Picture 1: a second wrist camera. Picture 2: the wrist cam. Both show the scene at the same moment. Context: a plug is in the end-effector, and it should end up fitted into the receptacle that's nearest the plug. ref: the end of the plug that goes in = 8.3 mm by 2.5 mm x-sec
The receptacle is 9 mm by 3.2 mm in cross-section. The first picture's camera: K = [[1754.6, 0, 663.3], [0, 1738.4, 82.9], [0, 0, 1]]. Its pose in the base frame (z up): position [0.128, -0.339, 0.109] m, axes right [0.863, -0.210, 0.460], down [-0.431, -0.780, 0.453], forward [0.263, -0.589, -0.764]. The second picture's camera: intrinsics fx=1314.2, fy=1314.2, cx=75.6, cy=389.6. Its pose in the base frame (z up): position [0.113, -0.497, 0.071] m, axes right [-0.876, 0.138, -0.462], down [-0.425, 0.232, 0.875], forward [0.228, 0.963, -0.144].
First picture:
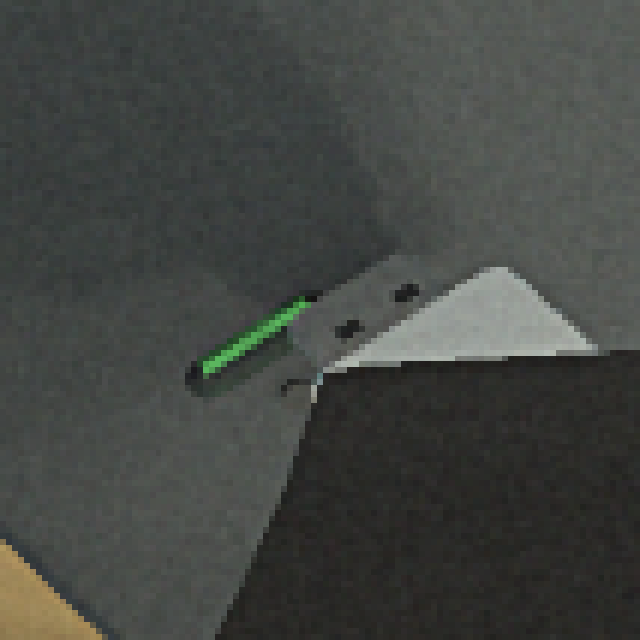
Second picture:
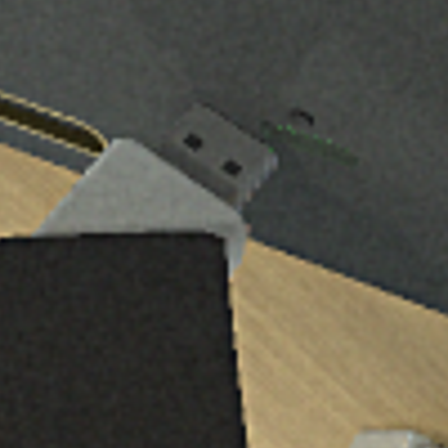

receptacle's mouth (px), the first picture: (260, 345)
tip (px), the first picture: (350, 294)
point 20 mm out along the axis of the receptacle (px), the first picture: (382, 587)
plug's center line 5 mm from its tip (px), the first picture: (398, 343)
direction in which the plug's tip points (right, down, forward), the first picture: [-0.63, -0.46, 0.63]
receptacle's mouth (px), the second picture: (307, 144)
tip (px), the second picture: (237, 132)
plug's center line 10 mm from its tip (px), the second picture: (159, 225)
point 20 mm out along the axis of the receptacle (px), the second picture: (190, 372)
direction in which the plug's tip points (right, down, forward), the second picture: [0.62, -0.75, 0.22]
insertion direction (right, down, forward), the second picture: [0.46, -0.88, 0.14]
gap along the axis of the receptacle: 0.9 mm
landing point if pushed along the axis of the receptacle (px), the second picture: (242, 122)
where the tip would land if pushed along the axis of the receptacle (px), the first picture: (345, 285)

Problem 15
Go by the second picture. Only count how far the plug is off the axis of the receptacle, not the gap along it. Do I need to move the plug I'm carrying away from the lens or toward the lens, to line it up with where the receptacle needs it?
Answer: I need to move it toward the lens.

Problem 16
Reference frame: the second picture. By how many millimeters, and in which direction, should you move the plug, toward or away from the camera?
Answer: 2.1 mm toward the camera

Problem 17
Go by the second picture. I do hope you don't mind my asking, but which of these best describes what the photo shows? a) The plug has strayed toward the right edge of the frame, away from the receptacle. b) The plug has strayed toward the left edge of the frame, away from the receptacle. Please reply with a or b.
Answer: b

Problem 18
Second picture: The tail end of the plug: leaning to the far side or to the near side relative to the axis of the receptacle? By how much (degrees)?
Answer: 5° to the near side

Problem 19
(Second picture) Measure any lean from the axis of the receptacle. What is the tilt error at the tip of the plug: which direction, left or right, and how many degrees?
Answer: Right, 11°

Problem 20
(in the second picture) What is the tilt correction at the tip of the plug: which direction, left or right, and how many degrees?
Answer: Left, 11°

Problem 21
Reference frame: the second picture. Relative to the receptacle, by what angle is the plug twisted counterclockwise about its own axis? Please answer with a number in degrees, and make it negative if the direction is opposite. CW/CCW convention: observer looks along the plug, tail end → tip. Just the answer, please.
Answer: -11

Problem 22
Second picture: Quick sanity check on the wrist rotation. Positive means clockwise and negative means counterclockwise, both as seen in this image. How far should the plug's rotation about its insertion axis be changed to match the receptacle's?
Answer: -11°

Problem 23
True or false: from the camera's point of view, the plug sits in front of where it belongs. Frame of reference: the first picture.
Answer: True

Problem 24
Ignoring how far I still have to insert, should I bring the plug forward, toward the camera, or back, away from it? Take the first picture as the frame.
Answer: I should bring it back.
